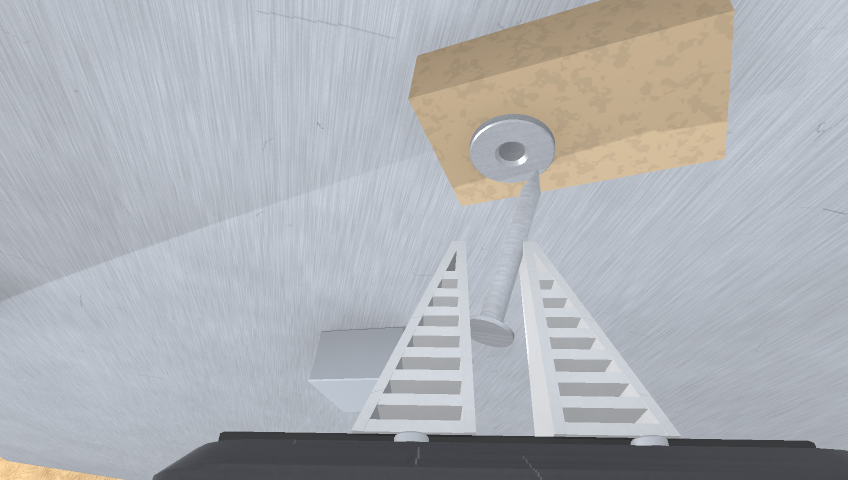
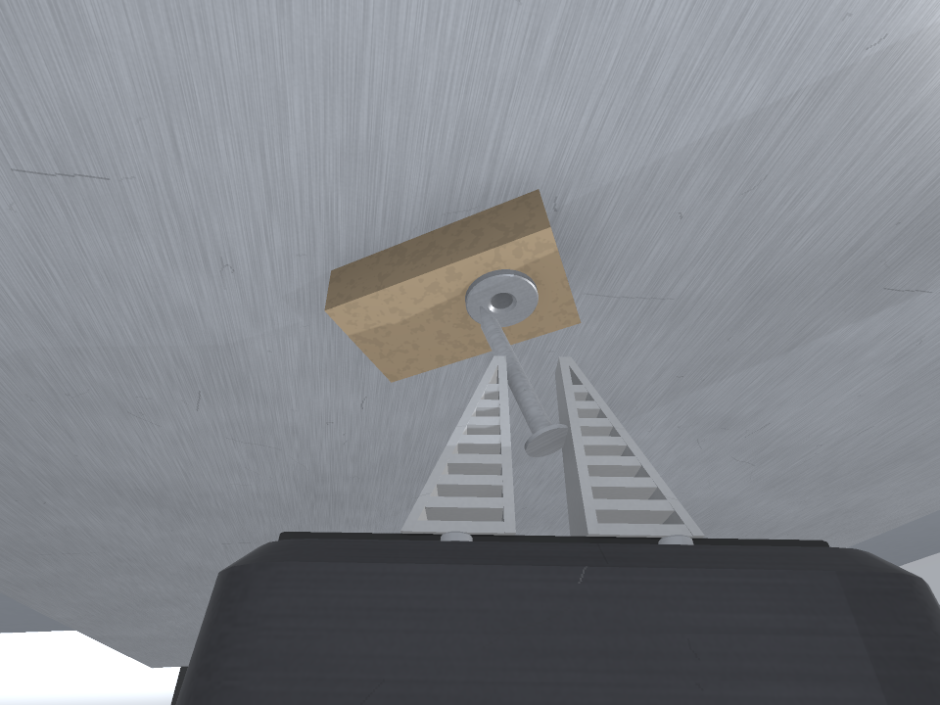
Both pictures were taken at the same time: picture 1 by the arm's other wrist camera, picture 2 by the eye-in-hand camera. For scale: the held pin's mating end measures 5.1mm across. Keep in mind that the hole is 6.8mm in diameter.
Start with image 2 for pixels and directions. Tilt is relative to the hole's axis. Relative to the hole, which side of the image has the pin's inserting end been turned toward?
Left
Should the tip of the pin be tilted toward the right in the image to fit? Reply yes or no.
yes
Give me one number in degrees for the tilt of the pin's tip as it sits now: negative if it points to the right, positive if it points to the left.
+14°
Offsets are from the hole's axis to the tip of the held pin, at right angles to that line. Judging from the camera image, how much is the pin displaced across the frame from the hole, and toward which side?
6.5 mm toward the left
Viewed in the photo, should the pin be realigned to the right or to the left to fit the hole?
Right
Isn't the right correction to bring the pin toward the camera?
No
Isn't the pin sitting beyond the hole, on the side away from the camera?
No
